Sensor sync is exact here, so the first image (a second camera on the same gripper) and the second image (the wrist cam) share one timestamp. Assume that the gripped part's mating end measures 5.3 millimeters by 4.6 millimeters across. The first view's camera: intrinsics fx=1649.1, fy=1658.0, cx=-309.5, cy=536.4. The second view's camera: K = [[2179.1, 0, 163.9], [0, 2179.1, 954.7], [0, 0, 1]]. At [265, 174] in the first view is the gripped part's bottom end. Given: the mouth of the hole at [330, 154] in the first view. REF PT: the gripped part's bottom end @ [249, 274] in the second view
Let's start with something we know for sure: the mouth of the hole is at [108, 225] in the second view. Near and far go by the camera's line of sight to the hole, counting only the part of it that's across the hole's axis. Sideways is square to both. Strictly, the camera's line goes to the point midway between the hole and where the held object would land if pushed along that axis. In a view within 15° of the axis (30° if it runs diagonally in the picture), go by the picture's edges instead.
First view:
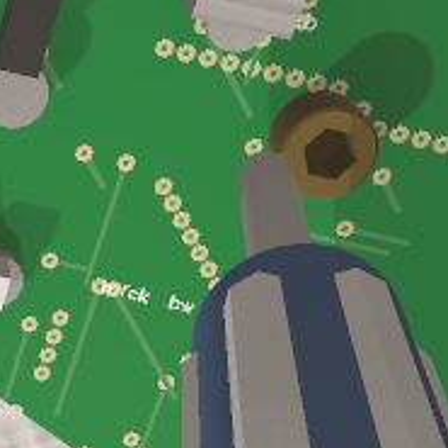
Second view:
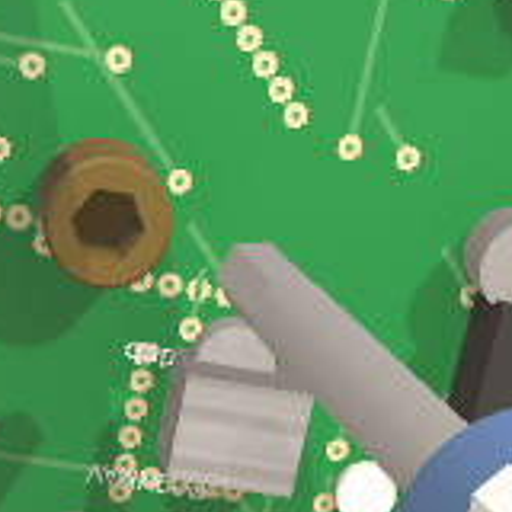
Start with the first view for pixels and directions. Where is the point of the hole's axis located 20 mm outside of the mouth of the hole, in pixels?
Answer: [375, 211]
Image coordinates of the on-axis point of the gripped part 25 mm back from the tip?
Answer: [278, 245]
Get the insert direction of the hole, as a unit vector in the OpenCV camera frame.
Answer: [0.12, -0.47, 0.87]
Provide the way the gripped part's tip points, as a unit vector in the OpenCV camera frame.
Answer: [0.26, -0.43, 0.86]
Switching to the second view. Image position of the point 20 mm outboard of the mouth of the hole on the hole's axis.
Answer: [137, 294]
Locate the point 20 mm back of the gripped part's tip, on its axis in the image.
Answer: [337, 361]
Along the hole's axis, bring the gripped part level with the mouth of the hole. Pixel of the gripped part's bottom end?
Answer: [224, 234]
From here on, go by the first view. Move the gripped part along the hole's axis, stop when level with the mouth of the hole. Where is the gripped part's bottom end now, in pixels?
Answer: [244, 142]
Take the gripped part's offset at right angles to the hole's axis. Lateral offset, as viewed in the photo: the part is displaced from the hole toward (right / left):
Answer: Left
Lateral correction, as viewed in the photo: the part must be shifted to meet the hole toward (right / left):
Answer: Right
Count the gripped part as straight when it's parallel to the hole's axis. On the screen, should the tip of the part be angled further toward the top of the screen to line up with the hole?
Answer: Yes
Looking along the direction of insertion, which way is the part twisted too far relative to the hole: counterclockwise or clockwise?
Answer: counterclockwise
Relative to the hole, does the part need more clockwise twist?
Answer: Yes.
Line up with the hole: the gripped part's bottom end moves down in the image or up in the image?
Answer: Down
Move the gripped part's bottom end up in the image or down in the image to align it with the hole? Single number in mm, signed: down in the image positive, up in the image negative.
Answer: +0.9
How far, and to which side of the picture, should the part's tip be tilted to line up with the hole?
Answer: 8° to the left
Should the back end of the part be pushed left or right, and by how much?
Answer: Right, 8°
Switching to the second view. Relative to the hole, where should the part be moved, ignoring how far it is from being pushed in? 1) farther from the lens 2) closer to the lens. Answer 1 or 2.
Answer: 2
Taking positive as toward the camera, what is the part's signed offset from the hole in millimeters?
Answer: -5.0 mm
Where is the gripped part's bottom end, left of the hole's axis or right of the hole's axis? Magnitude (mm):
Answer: 7.6 mm right
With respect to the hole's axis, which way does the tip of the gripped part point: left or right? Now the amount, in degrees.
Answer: 6° left
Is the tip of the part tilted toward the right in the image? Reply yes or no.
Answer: no
